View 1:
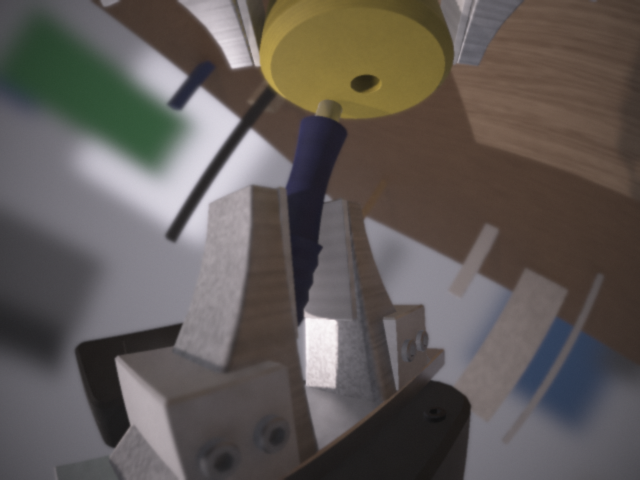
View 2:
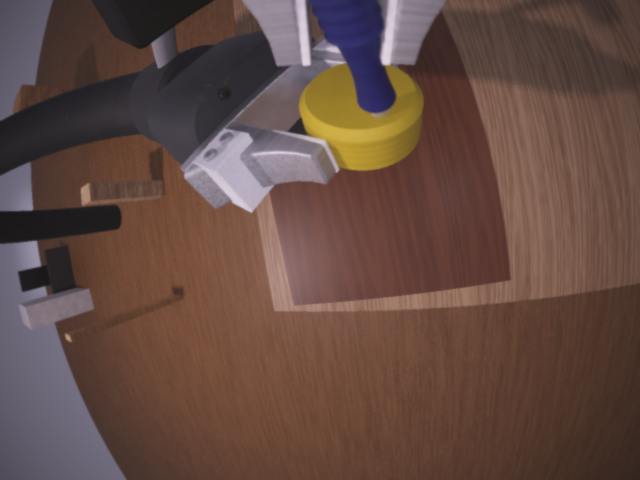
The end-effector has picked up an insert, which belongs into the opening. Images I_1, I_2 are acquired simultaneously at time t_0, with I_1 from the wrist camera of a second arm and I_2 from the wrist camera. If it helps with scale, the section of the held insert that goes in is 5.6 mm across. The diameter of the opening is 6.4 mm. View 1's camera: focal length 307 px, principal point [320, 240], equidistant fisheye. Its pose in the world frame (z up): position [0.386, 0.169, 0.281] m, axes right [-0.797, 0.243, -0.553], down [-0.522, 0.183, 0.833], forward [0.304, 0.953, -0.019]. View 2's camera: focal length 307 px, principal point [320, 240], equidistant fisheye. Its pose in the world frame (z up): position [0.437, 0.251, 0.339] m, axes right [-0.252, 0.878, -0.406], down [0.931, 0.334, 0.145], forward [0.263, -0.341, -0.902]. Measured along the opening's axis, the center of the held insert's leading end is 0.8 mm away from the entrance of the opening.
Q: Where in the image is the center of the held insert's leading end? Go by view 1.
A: [330, 106]
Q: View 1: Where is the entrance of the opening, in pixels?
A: [366, 84]
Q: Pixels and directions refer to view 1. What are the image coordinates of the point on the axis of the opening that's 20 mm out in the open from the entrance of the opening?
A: [372, 169]
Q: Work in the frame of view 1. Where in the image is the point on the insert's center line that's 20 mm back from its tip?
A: [307, 184]
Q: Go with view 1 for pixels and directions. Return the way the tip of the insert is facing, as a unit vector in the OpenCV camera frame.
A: [0.25, -0.95, 0.16]
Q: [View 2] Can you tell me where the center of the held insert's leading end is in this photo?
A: [380, 110]
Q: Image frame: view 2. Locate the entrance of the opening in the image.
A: [372, 90]
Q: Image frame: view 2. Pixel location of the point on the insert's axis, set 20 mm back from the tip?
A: [366, 63]
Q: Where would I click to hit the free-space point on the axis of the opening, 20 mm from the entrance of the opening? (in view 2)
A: [367, 36]
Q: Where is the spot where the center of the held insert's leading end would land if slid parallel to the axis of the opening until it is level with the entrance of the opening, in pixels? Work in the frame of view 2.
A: [380, 112]
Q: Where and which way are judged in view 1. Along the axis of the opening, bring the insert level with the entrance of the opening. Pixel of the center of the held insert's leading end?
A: [330, 103]
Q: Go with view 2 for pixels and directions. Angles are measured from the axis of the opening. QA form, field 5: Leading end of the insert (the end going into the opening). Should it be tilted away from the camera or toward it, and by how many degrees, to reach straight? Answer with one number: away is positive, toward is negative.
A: -12°
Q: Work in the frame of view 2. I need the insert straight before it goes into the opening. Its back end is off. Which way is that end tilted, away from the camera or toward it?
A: Toward the camera.
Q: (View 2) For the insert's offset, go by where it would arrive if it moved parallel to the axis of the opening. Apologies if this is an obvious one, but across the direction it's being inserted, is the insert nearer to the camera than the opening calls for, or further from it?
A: nearer
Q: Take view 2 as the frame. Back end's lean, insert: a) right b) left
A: b
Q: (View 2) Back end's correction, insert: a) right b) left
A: a
